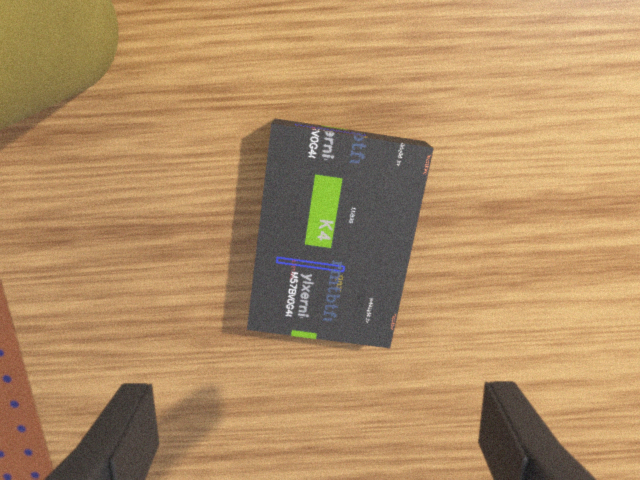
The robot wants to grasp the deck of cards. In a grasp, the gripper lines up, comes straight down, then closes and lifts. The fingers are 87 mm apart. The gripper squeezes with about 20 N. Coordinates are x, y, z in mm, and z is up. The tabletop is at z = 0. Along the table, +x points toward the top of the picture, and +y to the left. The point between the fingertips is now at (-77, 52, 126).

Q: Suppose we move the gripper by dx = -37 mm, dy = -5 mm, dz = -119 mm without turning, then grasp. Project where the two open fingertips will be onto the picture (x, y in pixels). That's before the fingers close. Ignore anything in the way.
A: (240, 326) and (415, 325)

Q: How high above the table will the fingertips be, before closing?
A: 7 mm

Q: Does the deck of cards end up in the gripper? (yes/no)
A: yes
